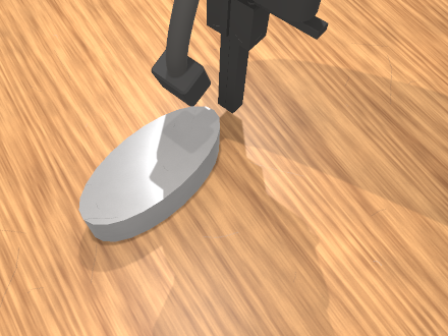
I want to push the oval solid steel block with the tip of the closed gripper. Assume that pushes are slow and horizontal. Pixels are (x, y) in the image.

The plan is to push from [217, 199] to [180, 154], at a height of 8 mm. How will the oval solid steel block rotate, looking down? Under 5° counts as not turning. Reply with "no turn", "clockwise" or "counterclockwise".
counterclockwise
